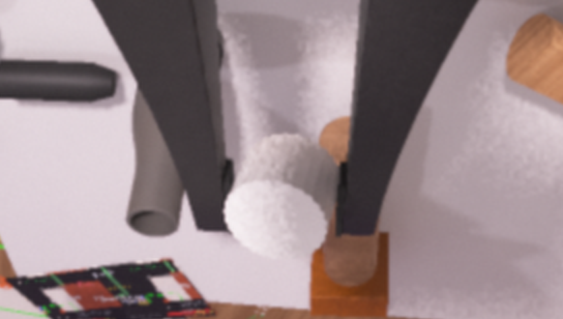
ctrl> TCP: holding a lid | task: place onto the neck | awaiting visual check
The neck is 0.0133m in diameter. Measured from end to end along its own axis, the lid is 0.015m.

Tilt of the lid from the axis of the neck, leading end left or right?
Right

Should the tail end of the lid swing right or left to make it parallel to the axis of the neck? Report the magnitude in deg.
Right, 12 degrees

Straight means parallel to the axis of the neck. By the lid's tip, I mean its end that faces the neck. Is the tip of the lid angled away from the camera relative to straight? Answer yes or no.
yes

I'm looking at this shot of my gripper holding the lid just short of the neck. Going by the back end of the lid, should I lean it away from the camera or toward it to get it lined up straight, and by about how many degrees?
Away from the camera, 13°

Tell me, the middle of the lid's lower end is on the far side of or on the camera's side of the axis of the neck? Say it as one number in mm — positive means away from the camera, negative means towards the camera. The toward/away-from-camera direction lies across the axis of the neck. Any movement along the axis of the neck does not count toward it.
-33.1

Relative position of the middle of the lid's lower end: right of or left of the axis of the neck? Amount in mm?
Right, 29.4 mm

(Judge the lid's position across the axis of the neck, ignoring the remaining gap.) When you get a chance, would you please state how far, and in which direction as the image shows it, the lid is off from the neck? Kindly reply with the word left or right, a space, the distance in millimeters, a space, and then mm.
right 29.4 mm
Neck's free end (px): [152, 223]
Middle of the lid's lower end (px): [292, 173]
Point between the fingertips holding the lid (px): [285, 223]
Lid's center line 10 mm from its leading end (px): [281, 205]
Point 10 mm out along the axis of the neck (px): [146, 259]
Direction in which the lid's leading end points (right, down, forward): [0.15, -0.76, 0.64]
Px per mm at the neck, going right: 4.1
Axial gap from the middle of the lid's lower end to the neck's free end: 4.3 mm
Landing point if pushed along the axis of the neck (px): [293, 157]
